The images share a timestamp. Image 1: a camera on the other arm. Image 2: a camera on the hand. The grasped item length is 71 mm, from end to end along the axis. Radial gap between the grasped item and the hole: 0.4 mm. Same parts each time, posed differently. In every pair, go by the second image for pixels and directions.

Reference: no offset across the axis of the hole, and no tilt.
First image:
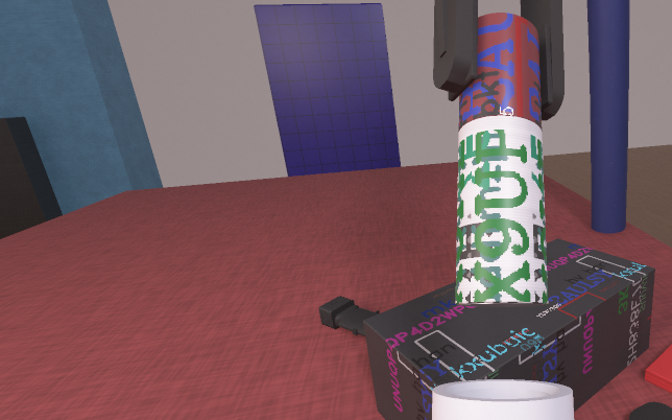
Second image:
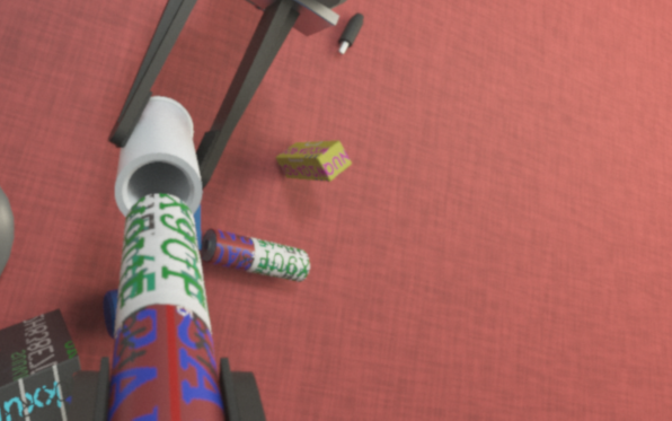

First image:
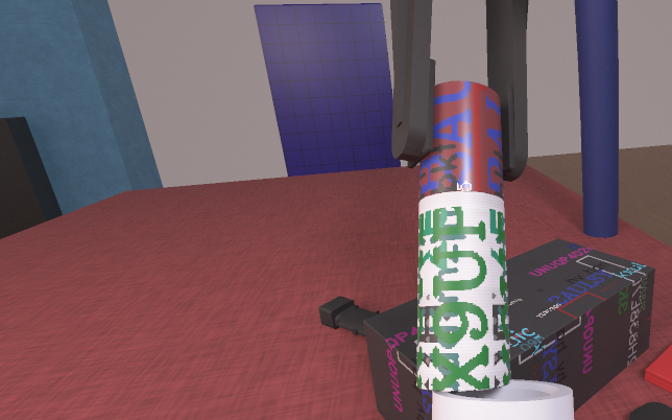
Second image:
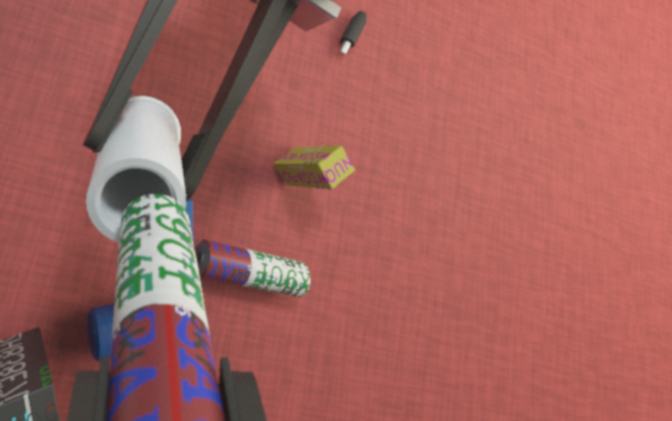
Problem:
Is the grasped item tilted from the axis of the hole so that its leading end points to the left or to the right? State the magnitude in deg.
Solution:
Left, 1.6°
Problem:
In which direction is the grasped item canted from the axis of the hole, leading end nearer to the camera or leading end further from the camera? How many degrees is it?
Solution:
Nearer, 0.4°
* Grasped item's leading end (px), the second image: [154, 224]

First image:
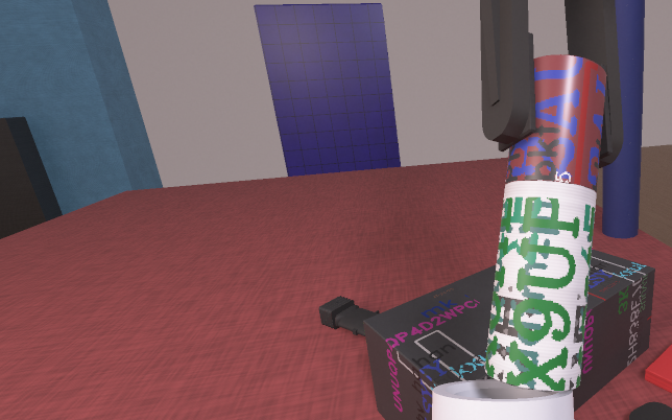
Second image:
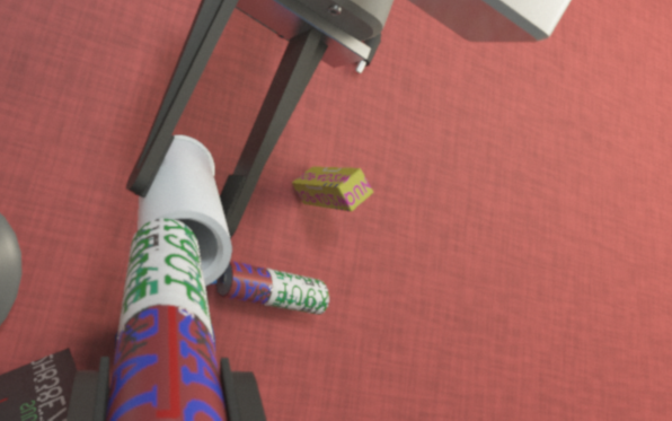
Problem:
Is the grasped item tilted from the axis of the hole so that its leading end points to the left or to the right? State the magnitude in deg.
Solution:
Right, 0.7°
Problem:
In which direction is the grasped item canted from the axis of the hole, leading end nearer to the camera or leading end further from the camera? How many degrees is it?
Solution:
Further, 10.3°
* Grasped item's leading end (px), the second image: [164, 250]

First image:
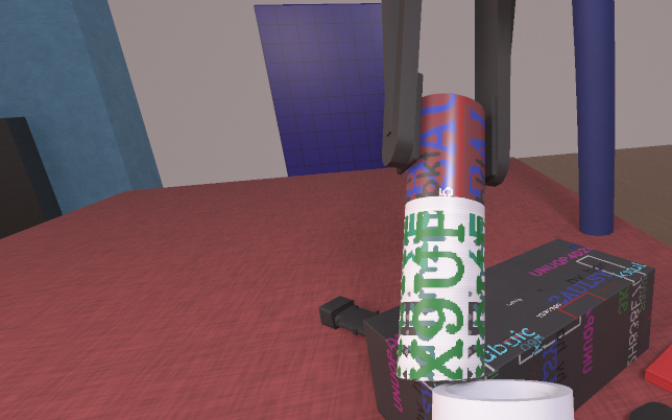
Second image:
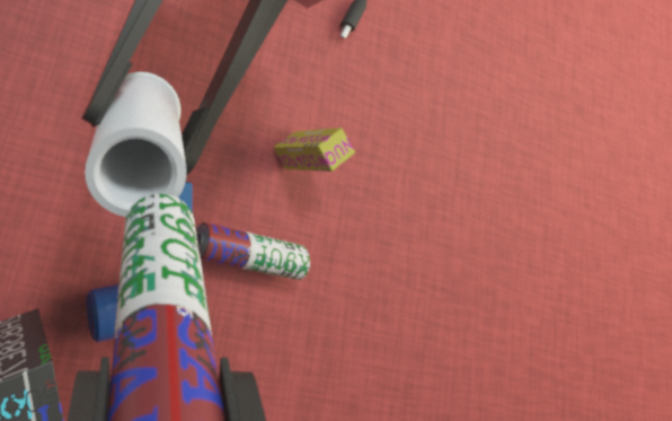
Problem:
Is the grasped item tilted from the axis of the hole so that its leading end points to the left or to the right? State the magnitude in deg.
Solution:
0.0°
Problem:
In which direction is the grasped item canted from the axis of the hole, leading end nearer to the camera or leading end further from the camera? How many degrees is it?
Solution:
0.0°
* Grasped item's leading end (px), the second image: [159, 223]

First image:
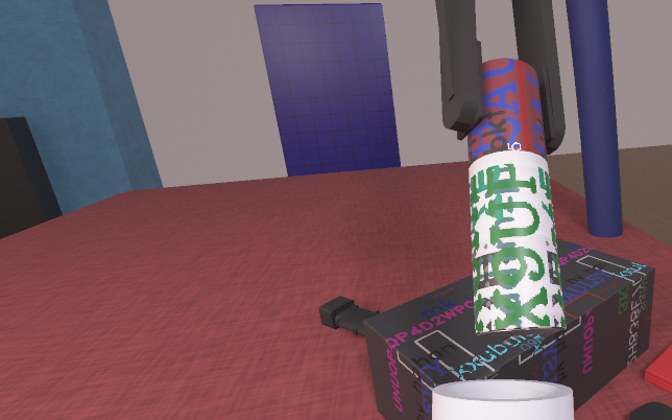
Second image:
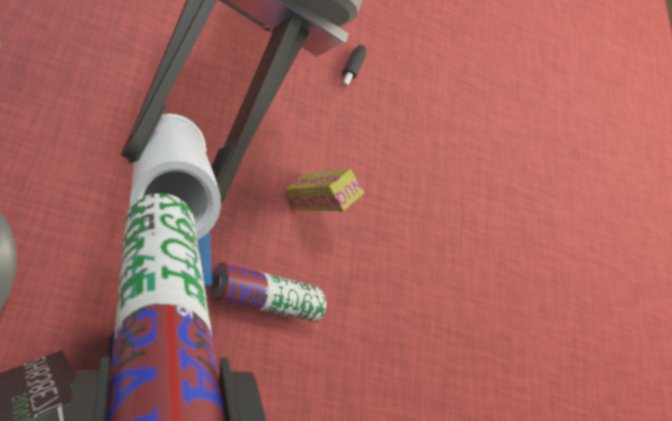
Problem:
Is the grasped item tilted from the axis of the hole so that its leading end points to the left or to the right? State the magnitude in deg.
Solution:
Right, 1.0°
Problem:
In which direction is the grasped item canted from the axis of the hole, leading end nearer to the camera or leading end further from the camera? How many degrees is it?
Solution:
Nearer, 6.3°
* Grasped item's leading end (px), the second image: [159, 223]
